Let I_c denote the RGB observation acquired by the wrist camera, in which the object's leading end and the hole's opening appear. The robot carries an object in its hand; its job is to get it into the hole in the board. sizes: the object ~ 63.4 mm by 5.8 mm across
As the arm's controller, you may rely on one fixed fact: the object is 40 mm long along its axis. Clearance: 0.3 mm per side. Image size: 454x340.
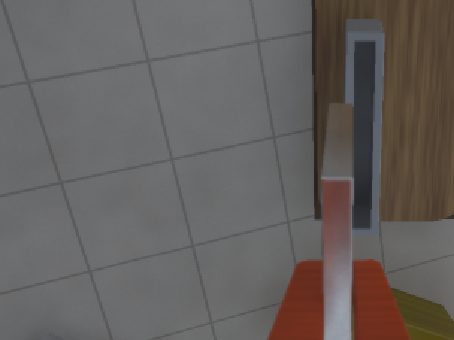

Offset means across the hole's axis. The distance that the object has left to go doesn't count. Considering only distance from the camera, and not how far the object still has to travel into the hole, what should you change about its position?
Move it closer to the camera
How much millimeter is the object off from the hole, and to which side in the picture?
7.3 mm to the left
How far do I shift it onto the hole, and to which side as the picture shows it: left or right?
7.3 mm to the right
